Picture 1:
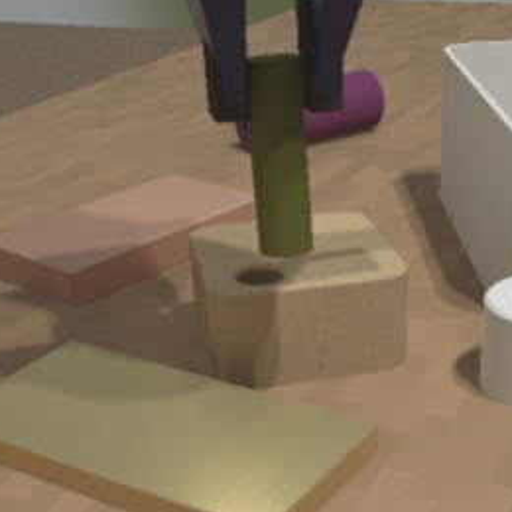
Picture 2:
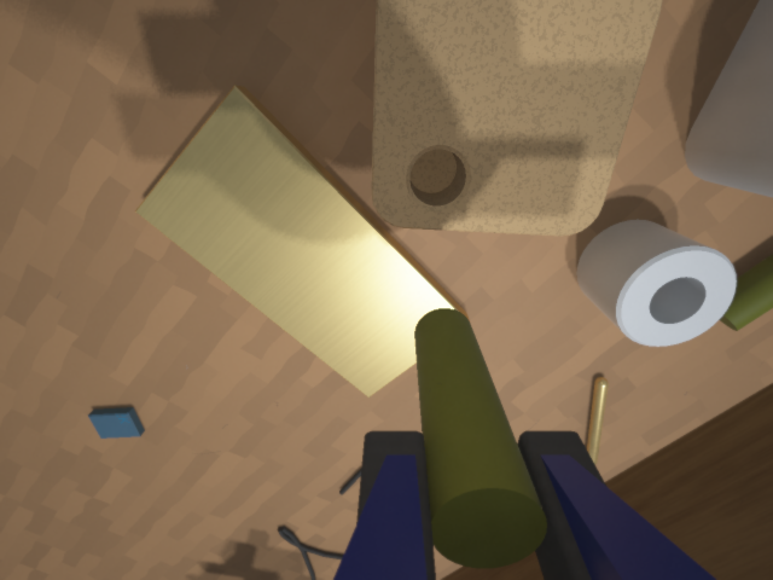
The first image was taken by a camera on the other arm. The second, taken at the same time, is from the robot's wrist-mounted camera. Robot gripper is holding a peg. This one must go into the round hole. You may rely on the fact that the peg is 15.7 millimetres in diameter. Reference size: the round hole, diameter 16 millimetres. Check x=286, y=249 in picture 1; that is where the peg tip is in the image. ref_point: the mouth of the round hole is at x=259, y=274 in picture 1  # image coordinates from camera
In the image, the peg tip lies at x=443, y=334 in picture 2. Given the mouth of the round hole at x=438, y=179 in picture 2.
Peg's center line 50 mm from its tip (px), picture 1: x=271, y=64
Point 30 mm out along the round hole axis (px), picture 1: x=253, y=184
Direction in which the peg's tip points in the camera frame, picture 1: [0.06, 0.88, 0.48]
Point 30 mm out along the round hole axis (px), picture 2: x=454, y=205
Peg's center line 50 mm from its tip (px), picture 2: x=485, y=517
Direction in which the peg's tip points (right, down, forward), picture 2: [0.01, -0.34, 0.94]
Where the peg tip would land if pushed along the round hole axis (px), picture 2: x=435, y=295
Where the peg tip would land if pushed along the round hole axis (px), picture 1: x=290, y=319

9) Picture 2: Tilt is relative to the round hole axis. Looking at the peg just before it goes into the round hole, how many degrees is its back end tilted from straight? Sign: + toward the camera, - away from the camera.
+4.3°

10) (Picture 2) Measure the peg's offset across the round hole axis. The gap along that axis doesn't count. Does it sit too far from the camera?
Yes.

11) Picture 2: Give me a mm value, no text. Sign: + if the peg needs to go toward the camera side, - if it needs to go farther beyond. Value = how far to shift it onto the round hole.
35.5
